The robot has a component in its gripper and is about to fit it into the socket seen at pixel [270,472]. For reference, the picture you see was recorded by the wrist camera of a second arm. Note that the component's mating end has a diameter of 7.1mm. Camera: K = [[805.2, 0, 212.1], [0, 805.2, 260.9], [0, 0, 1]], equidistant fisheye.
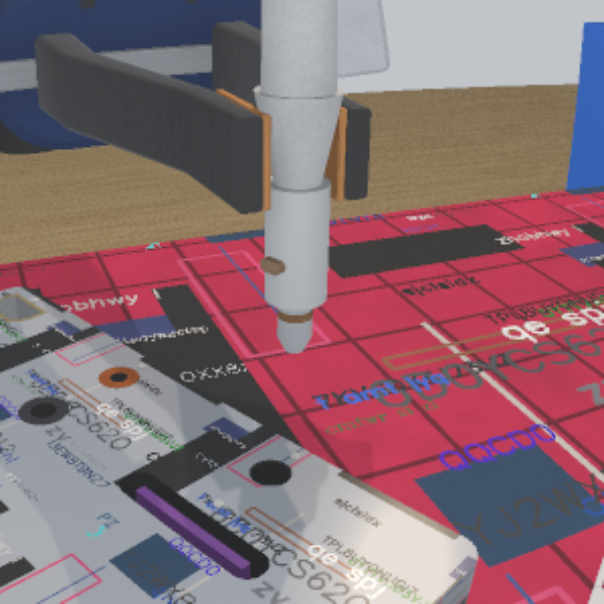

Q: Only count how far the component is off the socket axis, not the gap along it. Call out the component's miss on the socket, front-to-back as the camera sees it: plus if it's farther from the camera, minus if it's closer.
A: +26.9 mm
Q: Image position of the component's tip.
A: [294, 348]
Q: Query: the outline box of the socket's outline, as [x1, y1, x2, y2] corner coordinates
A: [250, 460, 290, 485]
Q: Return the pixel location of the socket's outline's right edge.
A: [290, 473]
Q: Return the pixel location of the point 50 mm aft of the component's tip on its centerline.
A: [298, 111]
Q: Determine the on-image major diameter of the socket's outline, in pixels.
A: 40 px
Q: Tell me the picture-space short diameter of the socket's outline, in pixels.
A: 25 px
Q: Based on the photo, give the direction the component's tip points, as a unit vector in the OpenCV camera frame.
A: [0.02, 0.92, 0.40]
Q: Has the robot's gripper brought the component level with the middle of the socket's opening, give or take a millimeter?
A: no
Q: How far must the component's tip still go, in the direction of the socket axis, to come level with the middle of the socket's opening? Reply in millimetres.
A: 11.6 mm
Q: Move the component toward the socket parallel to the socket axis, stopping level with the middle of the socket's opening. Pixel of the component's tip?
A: [292, 395]
